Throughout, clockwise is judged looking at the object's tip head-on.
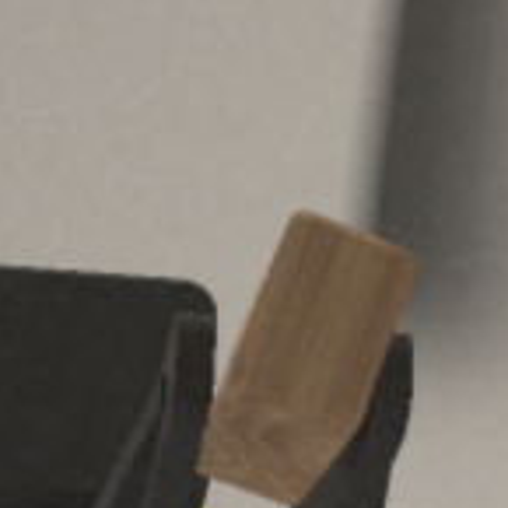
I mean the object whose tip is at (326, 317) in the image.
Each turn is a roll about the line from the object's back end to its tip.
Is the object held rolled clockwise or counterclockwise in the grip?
clockwise
